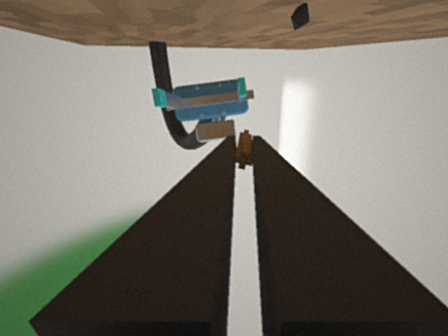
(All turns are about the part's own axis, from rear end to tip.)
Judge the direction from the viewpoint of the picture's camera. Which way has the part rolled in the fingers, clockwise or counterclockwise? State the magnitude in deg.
clockwise, 13.2 degrees
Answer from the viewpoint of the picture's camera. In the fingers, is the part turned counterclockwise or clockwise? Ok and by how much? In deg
clockwise, 13.2 degrees
